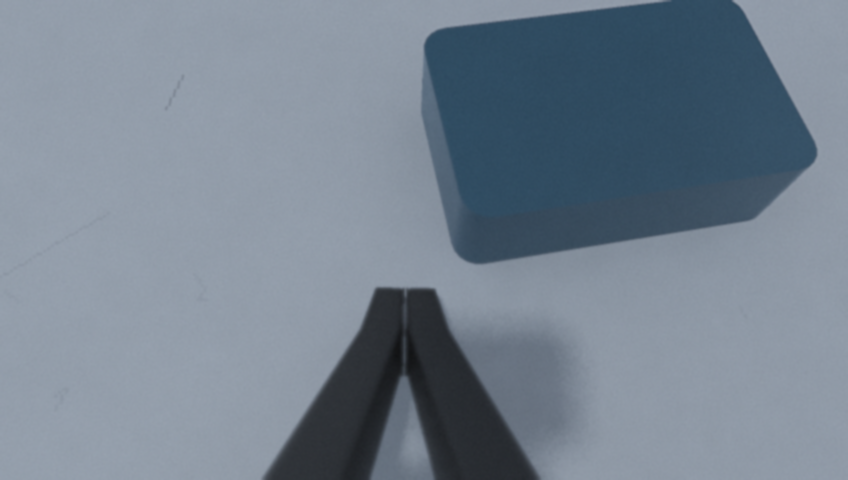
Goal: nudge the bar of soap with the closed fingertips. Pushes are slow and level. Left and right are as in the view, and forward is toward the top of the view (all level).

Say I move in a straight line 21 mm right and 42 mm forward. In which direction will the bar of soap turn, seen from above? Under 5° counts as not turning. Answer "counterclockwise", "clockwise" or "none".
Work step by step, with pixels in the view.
The push goes from (405, 312) to (489, 157).
In the view, it goes mostly up.
The center of mass is at (599, 126).
The push's line passes left of the center of mass.
Pushing up, left of the center of mass, turns it clockwise.
Answer: clockwise

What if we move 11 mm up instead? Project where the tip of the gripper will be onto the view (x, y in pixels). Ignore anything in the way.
(405, 294)

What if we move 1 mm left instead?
(402, 312)

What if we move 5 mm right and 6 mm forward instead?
(426, 286)
